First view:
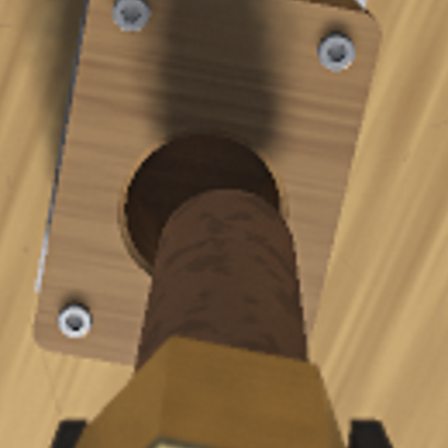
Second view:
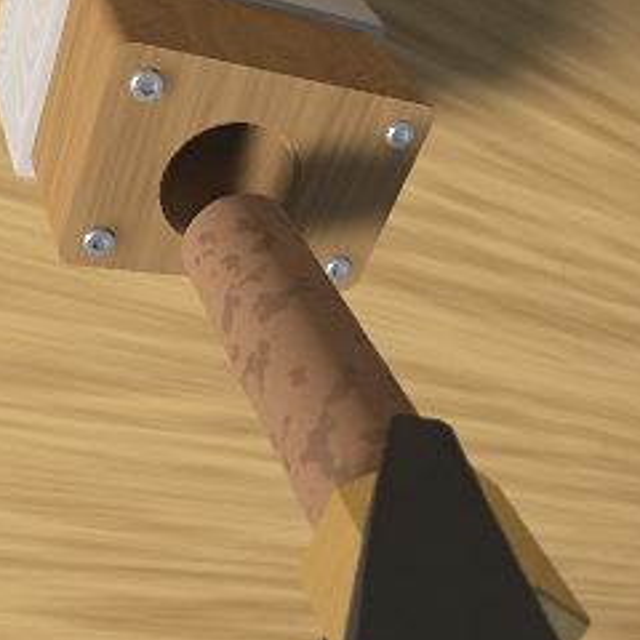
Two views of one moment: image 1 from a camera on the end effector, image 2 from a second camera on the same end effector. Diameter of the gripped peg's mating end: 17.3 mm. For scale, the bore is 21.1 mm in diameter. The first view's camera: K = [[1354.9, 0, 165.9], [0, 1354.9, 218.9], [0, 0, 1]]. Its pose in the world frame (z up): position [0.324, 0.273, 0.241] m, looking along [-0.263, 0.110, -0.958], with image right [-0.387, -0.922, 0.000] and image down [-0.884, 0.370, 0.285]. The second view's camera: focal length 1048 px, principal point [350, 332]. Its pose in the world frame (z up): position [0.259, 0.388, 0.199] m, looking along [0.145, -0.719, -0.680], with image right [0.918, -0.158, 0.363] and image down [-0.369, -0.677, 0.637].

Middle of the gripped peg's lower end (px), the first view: [226, 255]
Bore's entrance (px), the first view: [202, 212]
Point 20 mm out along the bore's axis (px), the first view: [207, 259]
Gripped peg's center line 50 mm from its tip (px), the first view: [220, 422]
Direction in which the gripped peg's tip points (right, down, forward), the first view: [0.05, -0.28, 0.96]
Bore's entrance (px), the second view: [231, 185]
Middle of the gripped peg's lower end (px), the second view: [237, 243]
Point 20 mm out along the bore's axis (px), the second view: [271, 261]
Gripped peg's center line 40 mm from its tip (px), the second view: [337, 417]
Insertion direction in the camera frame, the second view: [-0.36, -0.64, 0.68]
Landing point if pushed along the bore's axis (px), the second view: [216, 200]
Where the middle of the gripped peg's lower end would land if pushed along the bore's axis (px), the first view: [222, 228]
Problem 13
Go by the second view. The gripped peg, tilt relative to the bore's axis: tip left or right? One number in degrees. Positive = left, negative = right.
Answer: 2
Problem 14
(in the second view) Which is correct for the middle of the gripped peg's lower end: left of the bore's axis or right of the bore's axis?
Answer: Left
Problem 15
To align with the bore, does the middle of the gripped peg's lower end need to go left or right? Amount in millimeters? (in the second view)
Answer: Right, 3.2 mm
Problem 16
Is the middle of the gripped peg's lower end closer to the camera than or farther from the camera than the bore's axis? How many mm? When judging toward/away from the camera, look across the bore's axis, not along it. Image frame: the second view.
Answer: Farther, 1.2 mm
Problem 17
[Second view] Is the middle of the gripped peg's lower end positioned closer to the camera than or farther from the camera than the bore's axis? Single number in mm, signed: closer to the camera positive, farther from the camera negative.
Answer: -1.2
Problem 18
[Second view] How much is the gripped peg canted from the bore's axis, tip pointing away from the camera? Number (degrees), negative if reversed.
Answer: 2
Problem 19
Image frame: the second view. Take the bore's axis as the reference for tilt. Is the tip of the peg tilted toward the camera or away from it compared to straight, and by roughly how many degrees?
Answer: Away from the camera, 2°
